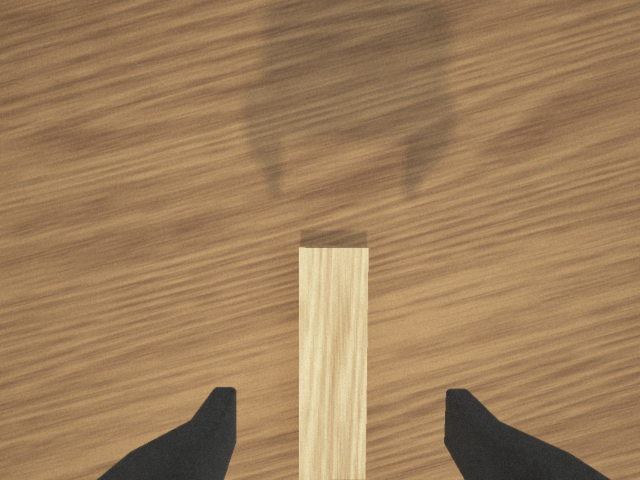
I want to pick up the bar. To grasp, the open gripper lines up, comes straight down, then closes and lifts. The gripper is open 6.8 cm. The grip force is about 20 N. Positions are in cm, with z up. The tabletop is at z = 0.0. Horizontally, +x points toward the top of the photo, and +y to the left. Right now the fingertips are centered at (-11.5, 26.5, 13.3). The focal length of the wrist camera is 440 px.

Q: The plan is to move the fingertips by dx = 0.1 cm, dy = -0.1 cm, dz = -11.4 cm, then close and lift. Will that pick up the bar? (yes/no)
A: no

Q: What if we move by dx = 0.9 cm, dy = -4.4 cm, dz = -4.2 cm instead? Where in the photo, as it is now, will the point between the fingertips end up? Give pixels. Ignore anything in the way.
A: (440, 346)

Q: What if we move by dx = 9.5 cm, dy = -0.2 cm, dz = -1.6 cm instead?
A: (346, 129)

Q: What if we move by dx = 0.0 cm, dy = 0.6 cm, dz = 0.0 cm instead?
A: (323, 417)

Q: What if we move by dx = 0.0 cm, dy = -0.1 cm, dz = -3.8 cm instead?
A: (337, 372)
